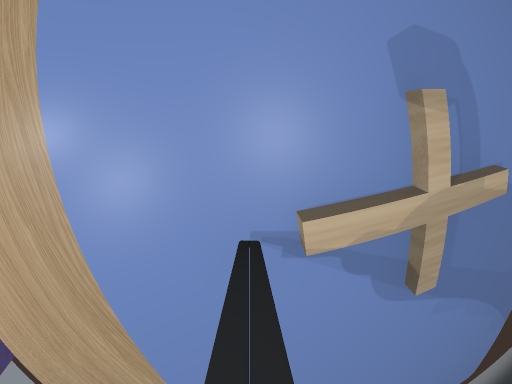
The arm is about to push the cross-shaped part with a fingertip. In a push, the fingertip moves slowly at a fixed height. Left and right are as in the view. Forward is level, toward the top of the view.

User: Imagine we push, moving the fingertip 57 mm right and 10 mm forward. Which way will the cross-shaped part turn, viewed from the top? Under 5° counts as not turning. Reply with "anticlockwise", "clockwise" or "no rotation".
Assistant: no rotation

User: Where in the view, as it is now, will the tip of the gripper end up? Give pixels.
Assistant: [363, 219]

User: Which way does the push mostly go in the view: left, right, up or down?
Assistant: right

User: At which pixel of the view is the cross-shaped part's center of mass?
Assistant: [431, 201]

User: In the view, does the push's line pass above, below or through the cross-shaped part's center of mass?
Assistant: Through it
